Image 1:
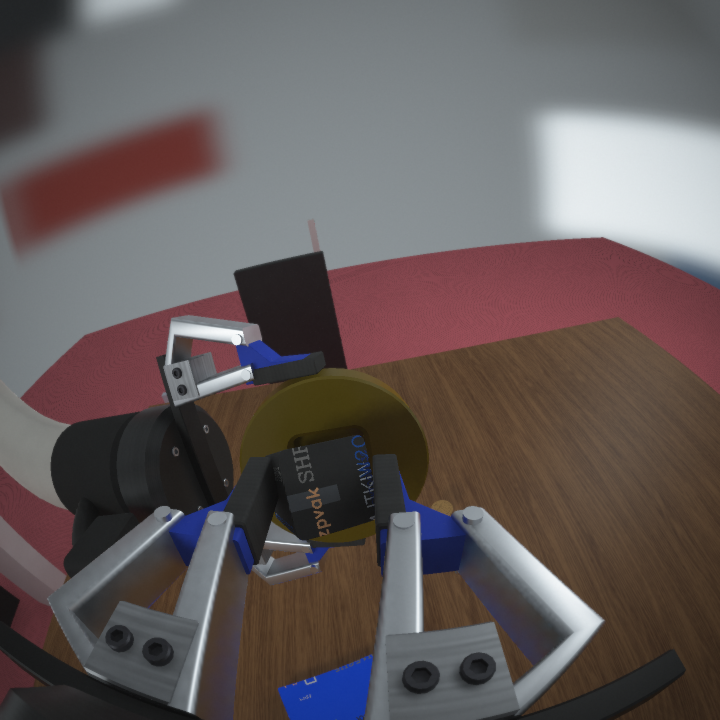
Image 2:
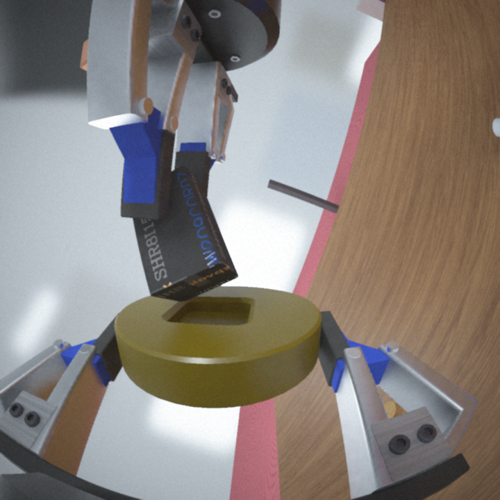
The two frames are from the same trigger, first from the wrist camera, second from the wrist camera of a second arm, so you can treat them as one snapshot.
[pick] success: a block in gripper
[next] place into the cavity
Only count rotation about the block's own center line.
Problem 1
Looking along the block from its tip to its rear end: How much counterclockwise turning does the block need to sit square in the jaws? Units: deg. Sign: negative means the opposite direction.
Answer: 11.7
